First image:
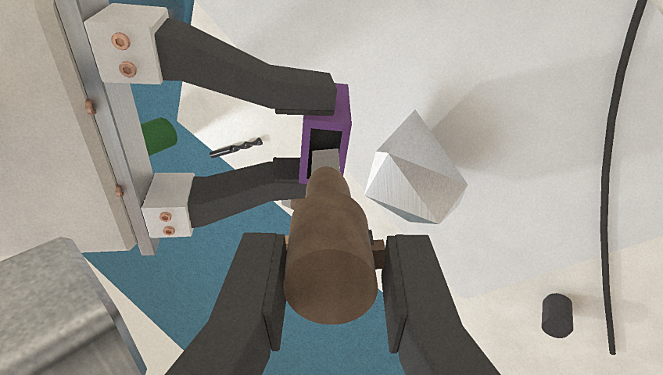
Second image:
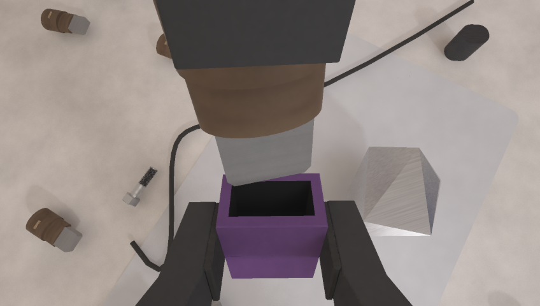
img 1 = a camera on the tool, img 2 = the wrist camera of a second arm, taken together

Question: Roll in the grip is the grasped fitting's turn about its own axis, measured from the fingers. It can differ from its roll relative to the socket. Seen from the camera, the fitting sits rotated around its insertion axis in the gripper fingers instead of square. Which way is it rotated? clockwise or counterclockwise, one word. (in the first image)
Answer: counterclockwise
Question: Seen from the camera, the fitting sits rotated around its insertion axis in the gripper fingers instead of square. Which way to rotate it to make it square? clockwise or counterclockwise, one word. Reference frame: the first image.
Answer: clockwise
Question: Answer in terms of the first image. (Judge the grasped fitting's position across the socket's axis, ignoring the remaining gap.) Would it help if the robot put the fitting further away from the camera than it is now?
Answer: Yes
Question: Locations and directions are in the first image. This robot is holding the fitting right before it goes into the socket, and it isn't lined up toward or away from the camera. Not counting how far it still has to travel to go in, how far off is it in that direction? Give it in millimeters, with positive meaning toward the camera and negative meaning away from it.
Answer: +0.9 mm
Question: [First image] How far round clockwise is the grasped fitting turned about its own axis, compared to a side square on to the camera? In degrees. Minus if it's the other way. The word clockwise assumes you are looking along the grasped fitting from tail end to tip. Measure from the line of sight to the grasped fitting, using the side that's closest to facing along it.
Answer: -4
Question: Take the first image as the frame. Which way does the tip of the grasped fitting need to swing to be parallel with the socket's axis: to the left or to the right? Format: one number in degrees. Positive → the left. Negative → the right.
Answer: -1
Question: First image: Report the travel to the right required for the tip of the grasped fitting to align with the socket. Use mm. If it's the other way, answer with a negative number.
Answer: -1.8
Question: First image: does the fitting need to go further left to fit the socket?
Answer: yes
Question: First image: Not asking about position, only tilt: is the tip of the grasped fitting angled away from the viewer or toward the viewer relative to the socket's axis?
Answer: Away
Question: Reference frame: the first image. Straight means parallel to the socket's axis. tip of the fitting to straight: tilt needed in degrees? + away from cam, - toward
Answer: -3°
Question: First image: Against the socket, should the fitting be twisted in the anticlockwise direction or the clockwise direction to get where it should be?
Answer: clockwise
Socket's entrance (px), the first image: [323, 156]
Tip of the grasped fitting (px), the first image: [328, 171]
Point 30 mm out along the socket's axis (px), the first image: [321, 208]
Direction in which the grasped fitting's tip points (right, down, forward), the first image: [-0.02, -0.58, 0.81]
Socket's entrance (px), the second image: [271, 197]
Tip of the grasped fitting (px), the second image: [267, 167]
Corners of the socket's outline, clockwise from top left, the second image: [232, 181], [310, 180], [315, 215], [228, 216]
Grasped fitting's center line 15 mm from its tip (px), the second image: [262, 122]
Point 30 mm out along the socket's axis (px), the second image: [270, 114]
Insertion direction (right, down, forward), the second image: [0.01, 0.68, 0.74]
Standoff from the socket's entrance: 11.0 mm
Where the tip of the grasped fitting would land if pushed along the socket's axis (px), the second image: [267, 192]
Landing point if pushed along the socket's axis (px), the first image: [328, 154]
